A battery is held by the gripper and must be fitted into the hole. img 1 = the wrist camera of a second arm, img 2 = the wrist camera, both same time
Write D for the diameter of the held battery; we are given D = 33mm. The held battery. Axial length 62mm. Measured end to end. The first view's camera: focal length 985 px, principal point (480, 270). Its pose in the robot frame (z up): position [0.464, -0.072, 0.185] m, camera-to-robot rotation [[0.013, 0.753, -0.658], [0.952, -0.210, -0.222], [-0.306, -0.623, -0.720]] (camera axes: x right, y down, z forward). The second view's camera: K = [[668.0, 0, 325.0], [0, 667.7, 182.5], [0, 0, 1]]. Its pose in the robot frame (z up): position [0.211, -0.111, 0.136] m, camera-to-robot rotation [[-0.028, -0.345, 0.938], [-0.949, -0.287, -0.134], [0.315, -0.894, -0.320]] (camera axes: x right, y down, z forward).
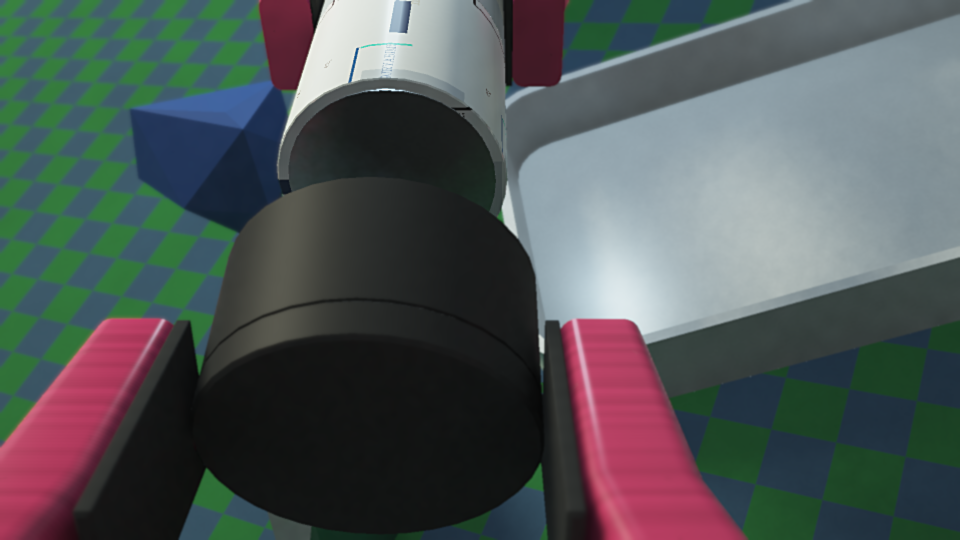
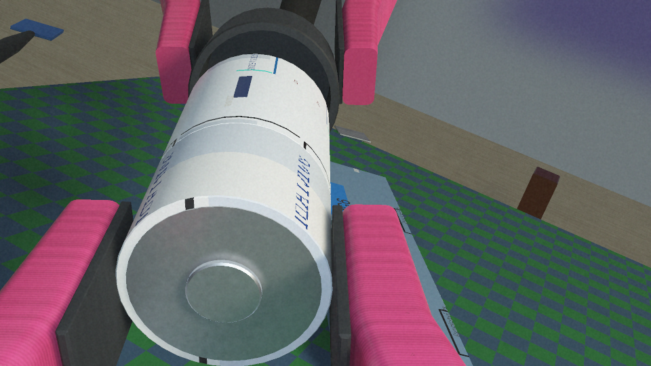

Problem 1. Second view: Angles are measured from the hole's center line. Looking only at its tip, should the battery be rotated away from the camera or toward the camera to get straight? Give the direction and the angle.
Away from the camera, 7°
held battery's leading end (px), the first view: (392, 181)
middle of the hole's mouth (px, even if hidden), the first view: (383, 290)
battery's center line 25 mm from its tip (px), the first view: (404, 95)
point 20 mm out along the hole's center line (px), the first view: (392, 187)
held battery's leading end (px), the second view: (257, 121)
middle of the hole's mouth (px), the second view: (263, 97)
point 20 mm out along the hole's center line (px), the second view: (257, 120)
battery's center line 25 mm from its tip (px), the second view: (247, 174)
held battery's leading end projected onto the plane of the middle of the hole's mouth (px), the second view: (264, 97)
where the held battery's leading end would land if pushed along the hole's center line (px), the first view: (382, 290)
